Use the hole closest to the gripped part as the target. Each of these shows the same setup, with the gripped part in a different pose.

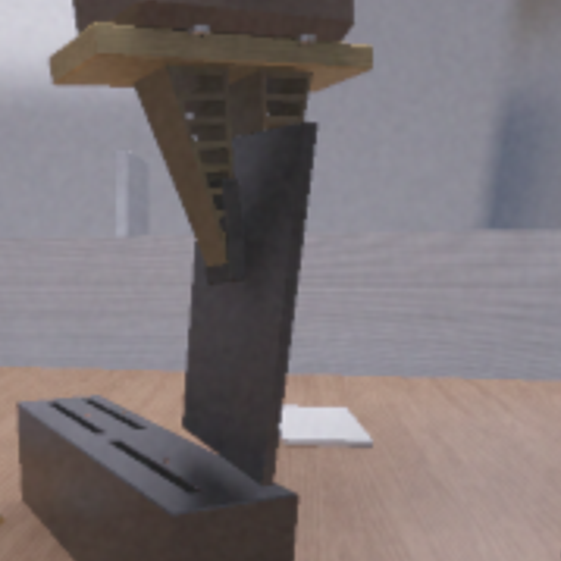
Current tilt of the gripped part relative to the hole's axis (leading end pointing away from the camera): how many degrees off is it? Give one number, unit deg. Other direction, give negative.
+1
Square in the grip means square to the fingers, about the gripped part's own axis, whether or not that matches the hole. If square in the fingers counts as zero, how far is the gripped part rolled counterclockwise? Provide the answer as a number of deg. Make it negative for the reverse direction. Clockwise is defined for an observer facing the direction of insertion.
-19
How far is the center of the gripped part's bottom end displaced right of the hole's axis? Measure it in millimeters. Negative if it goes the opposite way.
+20.4
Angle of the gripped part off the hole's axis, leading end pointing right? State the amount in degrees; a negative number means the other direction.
-3
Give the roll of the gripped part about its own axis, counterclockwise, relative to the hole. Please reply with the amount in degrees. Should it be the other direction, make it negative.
-6
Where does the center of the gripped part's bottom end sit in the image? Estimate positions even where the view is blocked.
[222, 453]
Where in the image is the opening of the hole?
[150, 463]
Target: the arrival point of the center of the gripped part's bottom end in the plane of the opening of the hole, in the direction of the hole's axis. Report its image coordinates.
[221, 465]

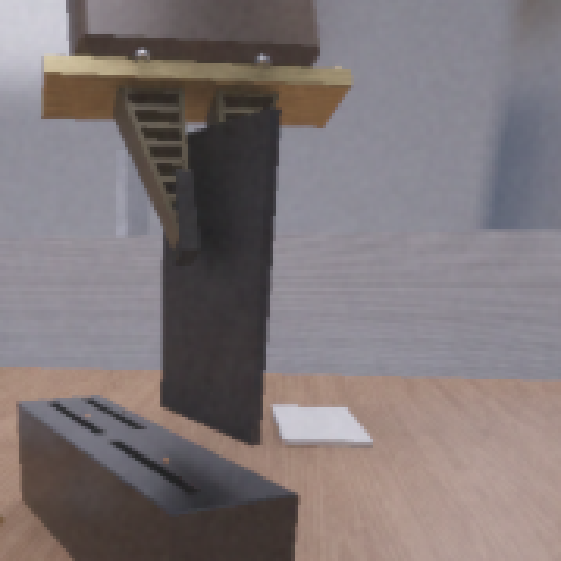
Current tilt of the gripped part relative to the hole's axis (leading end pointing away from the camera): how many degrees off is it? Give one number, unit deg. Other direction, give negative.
0
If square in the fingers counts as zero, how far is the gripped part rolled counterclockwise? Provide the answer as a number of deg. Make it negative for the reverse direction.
+14
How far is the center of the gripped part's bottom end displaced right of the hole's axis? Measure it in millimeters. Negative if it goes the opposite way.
+16.0
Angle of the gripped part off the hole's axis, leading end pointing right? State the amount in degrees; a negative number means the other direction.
0
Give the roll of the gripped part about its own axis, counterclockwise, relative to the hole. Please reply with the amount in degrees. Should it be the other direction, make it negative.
0
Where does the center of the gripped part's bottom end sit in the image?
[205, 424]
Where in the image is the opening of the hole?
[150, 463]
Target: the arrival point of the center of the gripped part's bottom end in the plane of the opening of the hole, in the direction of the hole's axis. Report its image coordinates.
[204, 450]

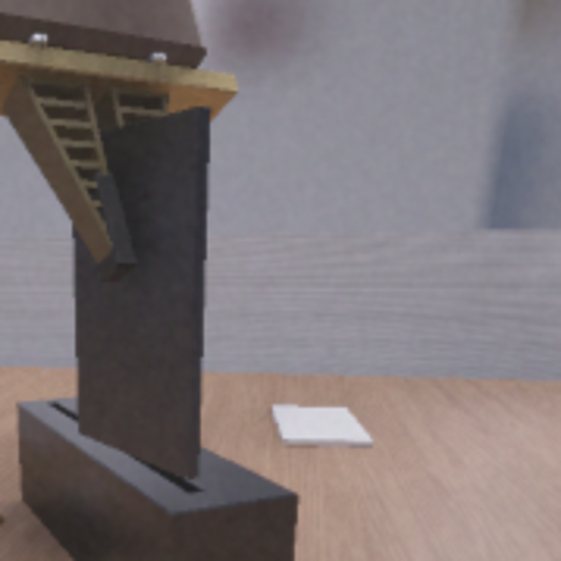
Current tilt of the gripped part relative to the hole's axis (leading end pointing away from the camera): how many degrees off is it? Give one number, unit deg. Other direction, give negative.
0
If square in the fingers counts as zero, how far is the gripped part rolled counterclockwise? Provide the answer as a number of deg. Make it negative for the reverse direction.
0
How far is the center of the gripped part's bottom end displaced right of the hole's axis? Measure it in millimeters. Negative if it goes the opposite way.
-5.2
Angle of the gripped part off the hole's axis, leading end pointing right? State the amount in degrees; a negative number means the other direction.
0
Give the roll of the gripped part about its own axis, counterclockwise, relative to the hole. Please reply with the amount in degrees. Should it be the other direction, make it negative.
+10
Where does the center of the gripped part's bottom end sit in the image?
[131, 453]
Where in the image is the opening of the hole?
[150, 463]
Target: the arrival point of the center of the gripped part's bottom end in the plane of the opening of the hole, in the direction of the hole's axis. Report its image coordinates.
[131, 472]
